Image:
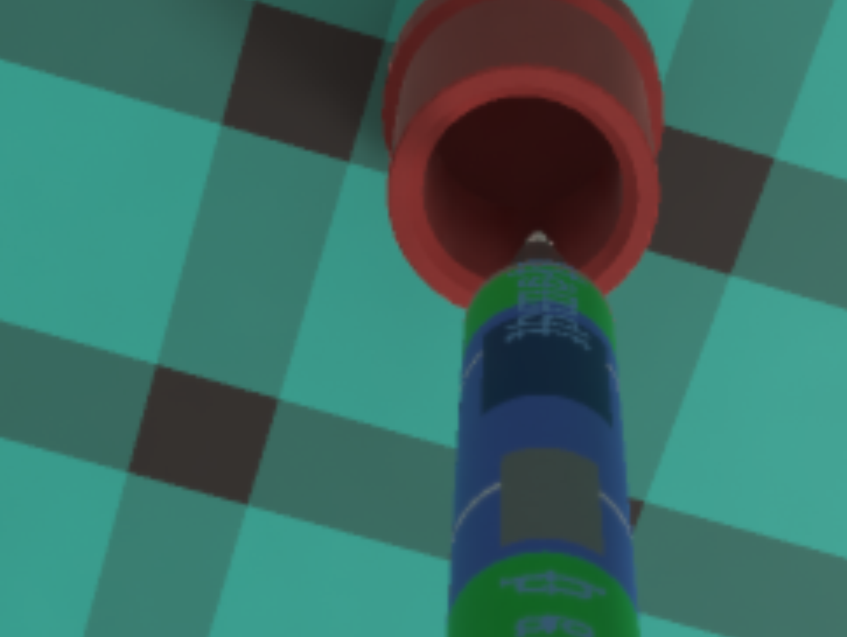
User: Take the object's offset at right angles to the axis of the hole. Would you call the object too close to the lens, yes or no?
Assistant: No
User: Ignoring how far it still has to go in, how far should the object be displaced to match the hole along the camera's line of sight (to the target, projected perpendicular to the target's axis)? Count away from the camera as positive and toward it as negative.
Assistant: -2 mm
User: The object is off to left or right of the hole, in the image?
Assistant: Right
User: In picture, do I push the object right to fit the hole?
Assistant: No
